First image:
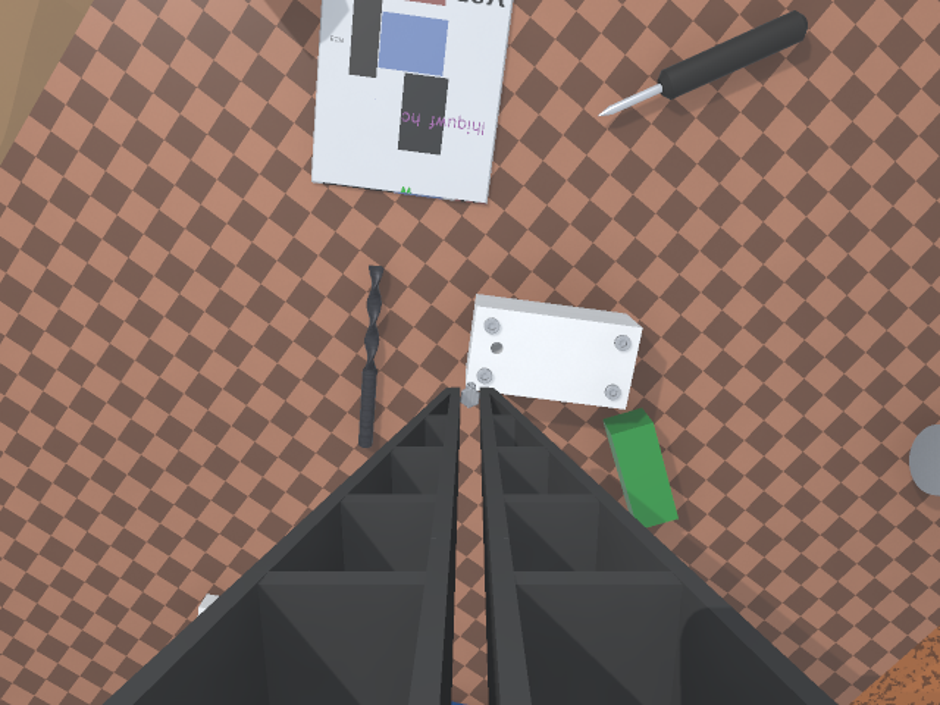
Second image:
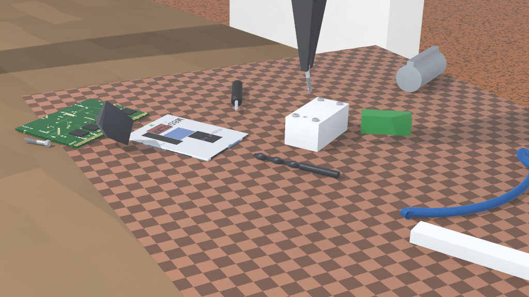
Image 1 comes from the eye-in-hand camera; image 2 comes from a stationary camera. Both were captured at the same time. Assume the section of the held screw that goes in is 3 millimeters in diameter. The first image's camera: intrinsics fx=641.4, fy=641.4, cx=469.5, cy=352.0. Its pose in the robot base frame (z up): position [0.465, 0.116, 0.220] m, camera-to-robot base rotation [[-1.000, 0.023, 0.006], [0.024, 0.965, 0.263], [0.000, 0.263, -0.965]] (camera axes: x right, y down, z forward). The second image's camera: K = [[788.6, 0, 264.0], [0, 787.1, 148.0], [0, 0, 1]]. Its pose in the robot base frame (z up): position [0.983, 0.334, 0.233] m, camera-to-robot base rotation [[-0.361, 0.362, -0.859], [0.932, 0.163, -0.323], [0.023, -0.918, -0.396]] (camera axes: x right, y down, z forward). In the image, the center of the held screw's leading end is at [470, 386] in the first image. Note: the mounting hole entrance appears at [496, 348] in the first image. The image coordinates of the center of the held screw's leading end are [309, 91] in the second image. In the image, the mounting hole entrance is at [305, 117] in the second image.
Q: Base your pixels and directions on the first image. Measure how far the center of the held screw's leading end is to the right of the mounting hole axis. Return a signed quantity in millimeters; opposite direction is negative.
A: -9
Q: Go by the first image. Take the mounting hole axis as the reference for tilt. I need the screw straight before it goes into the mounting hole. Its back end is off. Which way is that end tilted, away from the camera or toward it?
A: Toward the camera.
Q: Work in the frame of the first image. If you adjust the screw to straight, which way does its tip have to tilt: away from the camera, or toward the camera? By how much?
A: Toward the camera, 10.1 degrees
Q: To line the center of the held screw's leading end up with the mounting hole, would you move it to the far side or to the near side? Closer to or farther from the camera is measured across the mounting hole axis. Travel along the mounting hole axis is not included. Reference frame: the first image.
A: near side
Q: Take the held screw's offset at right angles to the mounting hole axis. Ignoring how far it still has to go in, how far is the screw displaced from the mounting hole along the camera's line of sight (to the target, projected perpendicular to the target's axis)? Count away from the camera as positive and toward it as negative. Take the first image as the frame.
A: +4 mm
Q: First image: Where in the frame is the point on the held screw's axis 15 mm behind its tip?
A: [470, 394]
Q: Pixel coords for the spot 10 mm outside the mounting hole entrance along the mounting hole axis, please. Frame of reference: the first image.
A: [498, 356]
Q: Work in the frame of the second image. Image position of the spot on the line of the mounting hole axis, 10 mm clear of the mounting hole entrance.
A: [306, 104]
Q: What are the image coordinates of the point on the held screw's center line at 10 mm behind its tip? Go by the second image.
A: [308, 78]
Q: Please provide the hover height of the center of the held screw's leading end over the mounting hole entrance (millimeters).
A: 24
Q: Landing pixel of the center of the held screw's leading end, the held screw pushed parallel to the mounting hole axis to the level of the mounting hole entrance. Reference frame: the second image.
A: [308, 121]
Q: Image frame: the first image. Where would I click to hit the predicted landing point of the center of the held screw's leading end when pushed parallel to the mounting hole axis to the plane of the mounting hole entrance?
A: [470, 363]
